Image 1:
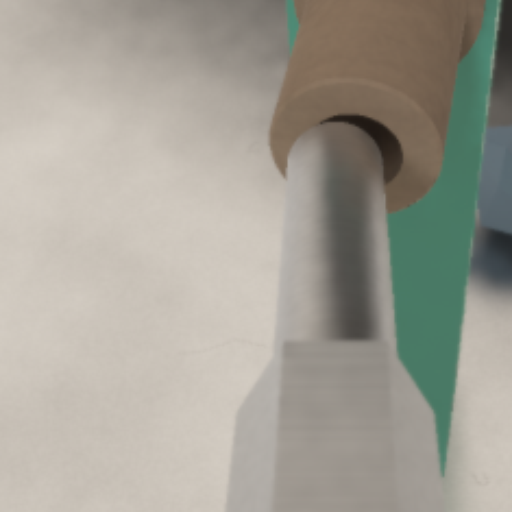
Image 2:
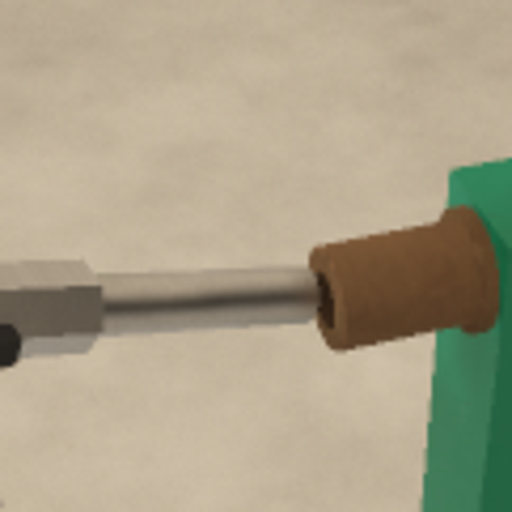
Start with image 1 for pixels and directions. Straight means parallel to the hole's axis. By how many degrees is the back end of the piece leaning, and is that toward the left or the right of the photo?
6.0°, toward the right.
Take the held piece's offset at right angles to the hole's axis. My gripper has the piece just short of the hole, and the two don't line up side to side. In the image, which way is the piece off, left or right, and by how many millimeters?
Left, 2 mm
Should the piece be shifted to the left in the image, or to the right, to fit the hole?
It should be shifted to the right.
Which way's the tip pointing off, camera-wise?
Away from the camera.
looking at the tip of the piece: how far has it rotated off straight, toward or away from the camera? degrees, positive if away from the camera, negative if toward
+18.4°
